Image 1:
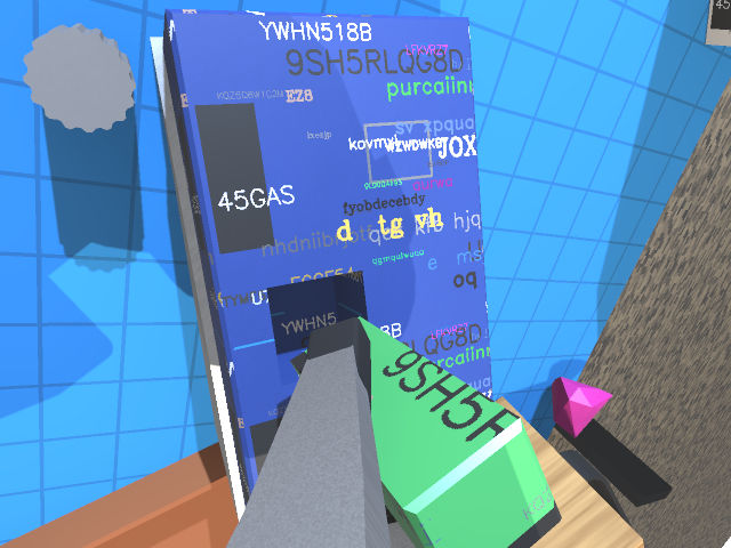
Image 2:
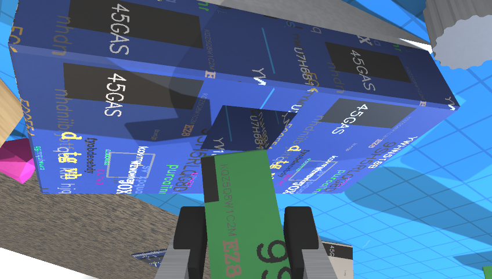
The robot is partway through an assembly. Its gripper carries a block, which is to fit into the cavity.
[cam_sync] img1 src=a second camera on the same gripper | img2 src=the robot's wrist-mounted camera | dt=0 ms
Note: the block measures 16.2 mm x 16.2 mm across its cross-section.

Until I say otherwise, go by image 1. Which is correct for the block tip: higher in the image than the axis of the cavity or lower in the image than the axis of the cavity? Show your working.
Leading end at (341, 369), cavity at (322, 326)
Gap along the axis ≈ 11.8 mm
Pushed straight in, it lands at (323, 353)
Its miss has a component of 26.2 px down in the image
Scale that way ≈ 4.33 px/mm
Offset = 26.2 / 4.33 = 6.1 mm
=> lower

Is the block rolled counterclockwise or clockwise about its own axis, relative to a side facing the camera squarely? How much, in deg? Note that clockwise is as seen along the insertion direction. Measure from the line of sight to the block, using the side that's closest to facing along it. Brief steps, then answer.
Across its leading end, its midline runs from (311, 389) to (371, 349)
Square to the camera, that would run from (316, 395) to (366, 343)
So it's rolled about 15° clockwise
=> clockwise, 15°

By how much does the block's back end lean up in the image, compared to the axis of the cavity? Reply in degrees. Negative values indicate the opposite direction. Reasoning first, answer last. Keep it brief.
Leading end at (341, 369)
30 mm back along its center line: (410, 436)
If it were straight, that would be at (413, 430)
The difference has a component of 5.2 px down in the image
At about 6.39 px/mm, that's 5.2 / 6.39 = 0.8 mm
Its back end leans asin(0.8 / 30) = 2° that way, so its leading end points up in the image
=> -2

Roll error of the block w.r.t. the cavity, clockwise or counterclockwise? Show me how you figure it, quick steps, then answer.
Across its leading end, its midline runs from (311, 389) to (371, 349)
Matched to the cavity, that would run from (307, 377) to (374, 360)
So it's rolled about 21° counterclockwise
=> counterclockwise

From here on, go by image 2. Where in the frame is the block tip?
(233, 166)

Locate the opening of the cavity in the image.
(246, 131)

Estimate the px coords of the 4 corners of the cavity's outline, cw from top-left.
(222, 105), (297, 112), (265, 152), (200, 148)

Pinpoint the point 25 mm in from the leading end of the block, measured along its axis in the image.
(247, 263)

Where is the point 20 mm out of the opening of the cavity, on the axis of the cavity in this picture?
(259, 196)

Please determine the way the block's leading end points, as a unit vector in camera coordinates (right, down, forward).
[-0.14, -0.84, 0.53]

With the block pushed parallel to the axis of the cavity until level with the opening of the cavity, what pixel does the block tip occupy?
(228, 128)

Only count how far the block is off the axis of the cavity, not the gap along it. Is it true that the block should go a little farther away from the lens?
Yes

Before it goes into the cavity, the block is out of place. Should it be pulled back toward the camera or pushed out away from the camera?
Pushed out
